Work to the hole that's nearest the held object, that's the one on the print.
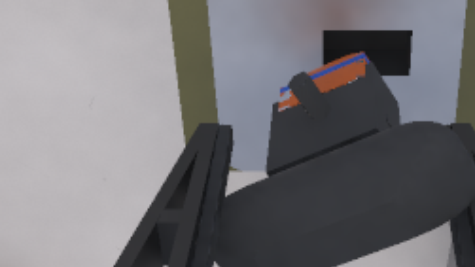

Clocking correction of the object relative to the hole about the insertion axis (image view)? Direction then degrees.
CW 28 deg
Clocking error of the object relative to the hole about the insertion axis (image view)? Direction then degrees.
CCW 28 deg
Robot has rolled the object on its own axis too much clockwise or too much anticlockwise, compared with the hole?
anticlockwise
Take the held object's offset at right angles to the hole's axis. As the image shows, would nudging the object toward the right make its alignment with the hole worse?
No
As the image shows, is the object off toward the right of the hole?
No
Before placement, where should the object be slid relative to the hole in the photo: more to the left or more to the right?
It should be slid more to the right.
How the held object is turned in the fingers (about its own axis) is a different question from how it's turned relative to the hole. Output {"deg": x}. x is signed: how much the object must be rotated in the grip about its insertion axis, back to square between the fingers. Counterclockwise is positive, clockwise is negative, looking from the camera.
{"deg": -28}
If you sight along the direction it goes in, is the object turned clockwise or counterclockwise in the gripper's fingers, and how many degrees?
Counterclockwise, 28 degrees
